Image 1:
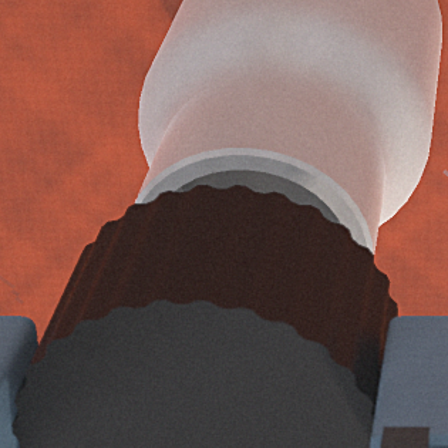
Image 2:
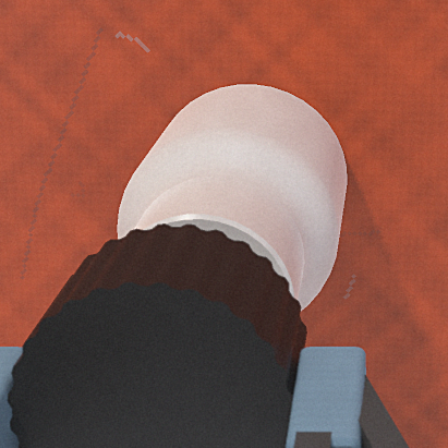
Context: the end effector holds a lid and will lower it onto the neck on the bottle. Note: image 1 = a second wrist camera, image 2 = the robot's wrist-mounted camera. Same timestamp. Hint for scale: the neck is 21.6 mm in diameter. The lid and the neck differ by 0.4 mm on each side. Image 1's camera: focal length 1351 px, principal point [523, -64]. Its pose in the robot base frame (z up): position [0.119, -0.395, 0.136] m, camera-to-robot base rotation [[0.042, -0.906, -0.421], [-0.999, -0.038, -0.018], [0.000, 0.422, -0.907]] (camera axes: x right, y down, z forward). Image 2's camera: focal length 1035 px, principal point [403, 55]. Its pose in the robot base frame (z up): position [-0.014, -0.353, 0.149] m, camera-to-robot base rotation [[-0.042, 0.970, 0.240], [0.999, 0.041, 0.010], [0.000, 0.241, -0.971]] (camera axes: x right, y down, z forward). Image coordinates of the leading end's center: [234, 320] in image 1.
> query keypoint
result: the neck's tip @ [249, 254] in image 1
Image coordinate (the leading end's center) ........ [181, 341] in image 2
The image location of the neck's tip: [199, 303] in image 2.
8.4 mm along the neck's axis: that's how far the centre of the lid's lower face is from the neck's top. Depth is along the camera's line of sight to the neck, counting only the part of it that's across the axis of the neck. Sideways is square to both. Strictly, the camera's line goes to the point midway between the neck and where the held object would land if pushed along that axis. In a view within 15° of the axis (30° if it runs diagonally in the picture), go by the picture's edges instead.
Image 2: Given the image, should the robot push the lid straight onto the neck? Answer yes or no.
Yes. It's lined up and straight, so guide it straight on.

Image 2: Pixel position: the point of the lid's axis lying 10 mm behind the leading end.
[159, 393]

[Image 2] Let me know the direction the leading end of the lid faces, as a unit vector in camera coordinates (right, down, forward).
[0.00, -0.24, 0.97]

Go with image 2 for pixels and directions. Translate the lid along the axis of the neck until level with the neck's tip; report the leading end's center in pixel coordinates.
[196, 303]

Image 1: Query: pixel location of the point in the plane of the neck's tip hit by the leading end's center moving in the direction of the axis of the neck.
[253, 254]
